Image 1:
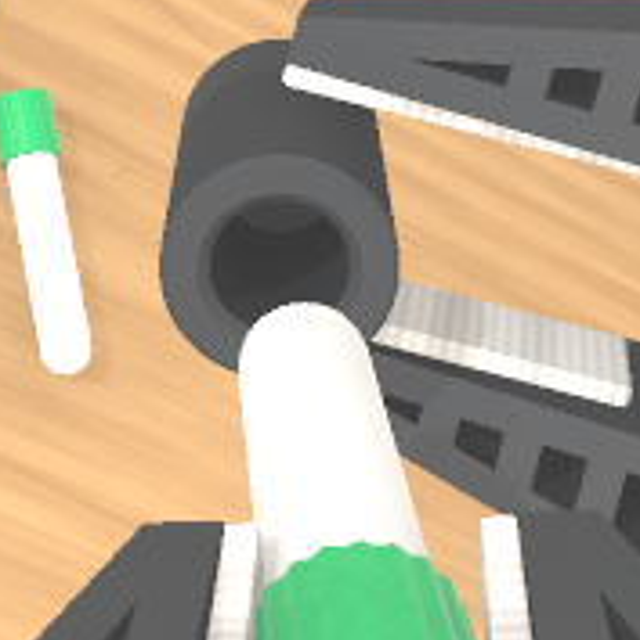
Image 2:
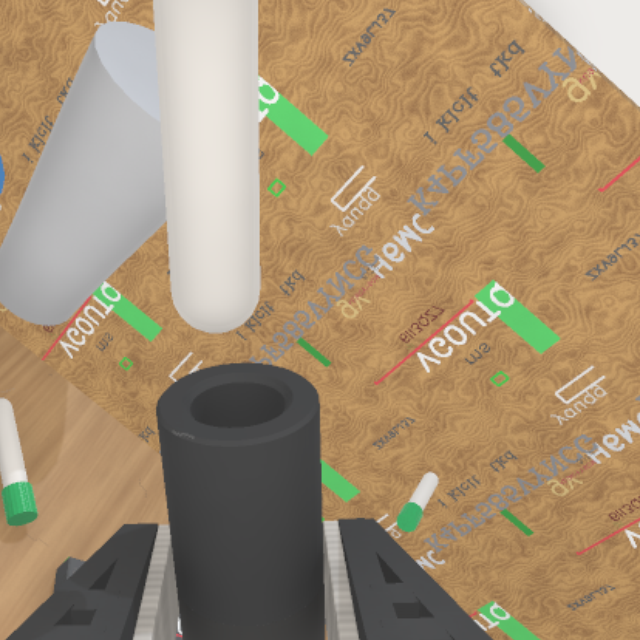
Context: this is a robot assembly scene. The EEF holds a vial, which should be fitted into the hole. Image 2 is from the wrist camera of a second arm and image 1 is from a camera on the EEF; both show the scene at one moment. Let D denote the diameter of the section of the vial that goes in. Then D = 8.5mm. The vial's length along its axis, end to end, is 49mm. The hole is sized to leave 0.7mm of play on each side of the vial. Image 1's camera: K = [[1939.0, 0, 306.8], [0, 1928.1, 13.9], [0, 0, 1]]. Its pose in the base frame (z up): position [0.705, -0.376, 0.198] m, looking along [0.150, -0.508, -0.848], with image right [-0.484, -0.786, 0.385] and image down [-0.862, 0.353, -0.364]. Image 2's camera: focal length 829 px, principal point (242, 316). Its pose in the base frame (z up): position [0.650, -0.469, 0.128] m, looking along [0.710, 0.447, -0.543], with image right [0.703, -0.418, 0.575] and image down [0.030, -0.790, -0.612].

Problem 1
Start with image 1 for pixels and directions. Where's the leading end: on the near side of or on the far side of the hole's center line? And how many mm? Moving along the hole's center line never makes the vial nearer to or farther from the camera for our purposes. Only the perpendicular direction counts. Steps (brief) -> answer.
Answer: Image 1: leading end at (299, 345), hole at (279, 271)
Image 2: leading end at (217, 327), hole at (237, 398)
Let g be the gap along the axis, d the offset away from image 1's camera, and s the offset to the right in image 1
s ≈ 1.3 mm
In image 1 it looks 4.8 mm out along the axis: 0.36 g + 0.93 d - 0.01 s = 4.8
In image 2 it looks 7.0 mm out along the axis: 0.87 g - 0.09 d - 0.48 s = 7.0
Solving: g = 8.9 mm, d = 1.7 mm
Answer: Far side, 1.7 mm
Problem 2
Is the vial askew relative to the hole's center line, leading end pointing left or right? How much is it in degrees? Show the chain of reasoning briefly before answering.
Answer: Leading end at (299, 345)
30 mm back along its center line: (343, 566)
If it were straight, that would be at (305, 583)
The difference has a component of 38.4 px right
At about 19.81 px/mm, that's 38.4 / 19.81 = 1.9 mm
Its tail end leans asin(1.9 / 30) = 4° that way, so its leading end points left
Answer: Left, 4 deg
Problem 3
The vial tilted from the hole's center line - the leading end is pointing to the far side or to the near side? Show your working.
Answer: Leading end at (299, 345)
30 mm back along its center line: (343, 566)
If it were straight, that would be at (305, 583)
The difference has a component of 15.4 px to the near side
At about 17.78 px/mm, that's 15.4 / 17.78 = 0.9 mm
Its tail end leans asin(0.9 / 30) = 2° that way, so its leading end points to the far side
Answer: Far side
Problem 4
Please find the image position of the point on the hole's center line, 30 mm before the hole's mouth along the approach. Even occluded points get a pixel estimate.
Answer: (279, 470)
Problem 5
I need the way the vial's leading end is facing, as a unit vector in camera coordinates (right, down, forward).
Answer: [-0.08, -0.21, 0.98]
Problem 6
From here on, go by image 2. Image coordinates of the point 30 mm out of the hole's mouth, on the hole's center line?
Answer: (216, 102)
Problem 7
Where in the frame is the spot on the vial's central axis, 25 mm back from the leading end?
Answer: (207, 62)
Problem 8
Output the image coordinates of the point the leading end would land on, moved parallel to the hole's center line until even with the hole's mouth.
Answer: (223, 407)
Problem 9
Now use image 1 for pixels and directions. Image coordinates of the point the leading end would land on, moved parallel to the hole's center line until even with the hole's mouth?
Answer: (298, 294)
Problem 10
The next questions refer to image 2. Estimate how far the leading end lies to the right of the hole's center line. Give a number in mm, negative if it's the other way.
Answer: -1.5
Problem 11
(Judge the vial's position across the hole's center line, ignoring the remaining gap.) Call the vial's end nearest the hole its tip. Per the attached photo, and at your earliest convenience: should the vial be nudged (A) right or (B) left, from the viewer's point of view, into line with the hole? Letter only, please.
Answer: A
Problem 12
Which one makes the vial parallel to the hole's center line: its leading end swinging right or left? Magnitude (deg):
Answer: Right, 2 deg
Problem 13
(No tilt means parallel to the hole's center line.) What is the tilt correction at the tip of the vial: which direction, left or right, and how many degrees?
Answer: Right, 2°
